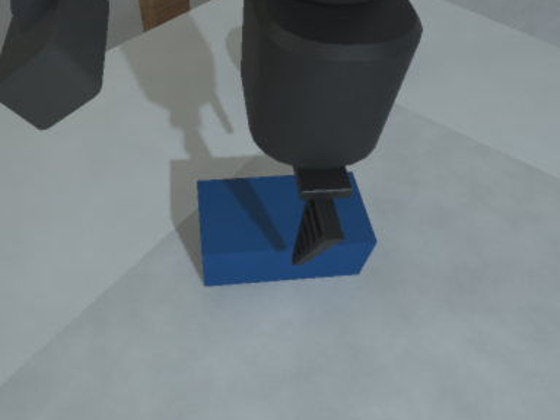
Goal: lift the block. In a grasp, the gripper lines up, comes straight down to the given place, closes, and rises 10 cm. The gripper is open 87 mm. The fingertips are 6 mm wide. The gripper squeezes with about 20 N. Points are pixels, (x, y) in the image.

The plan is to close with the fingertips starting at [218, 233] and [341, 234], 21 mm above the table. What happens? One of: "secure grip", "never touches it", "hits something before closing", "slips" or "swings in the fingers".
hits something before closing
